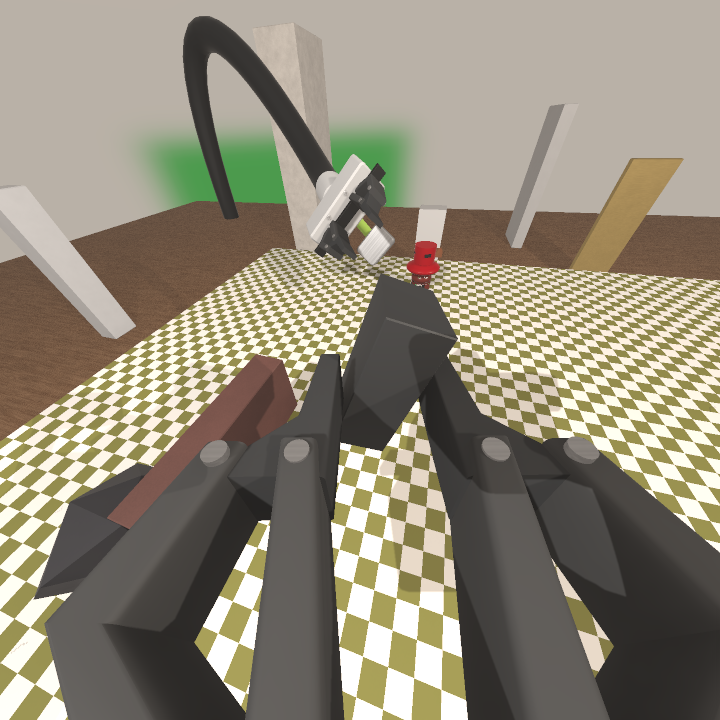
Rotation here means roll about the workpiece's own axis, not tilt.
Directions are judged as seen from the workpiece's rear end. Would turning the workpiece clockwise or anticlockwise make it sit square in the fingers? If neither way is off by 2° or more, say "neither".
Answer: anticlockwise
